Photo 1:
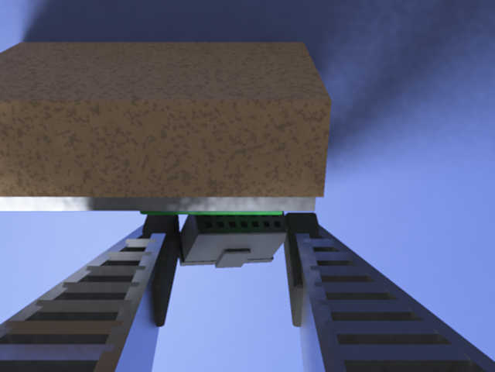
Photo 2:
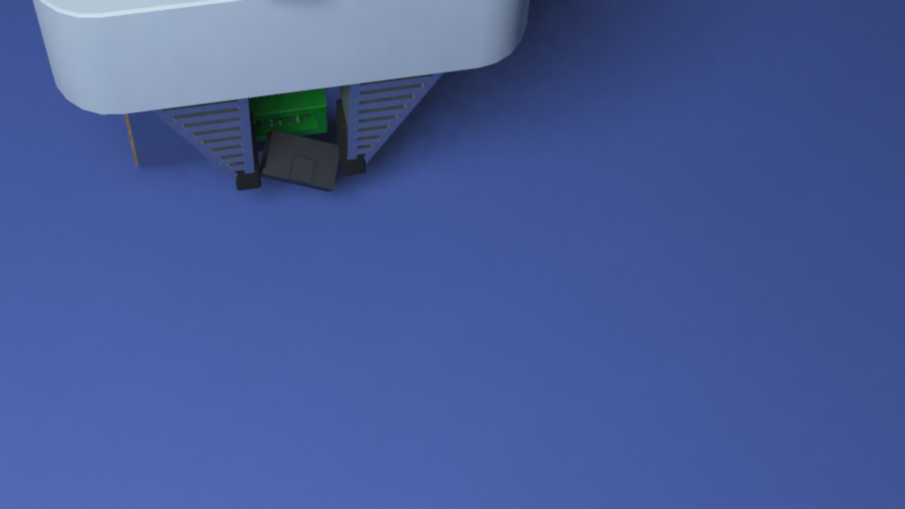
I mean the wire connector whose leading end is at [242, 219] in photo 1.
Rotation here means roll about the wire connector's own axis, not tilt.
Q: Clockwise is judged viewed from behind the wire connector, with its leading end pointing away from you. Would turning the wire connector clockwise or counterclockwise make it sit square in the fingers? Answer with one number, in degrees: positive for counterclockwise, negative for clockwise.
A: 12.7
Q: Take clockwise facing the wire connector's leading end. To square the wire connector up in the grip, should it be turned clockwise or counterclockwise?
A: Clockwise
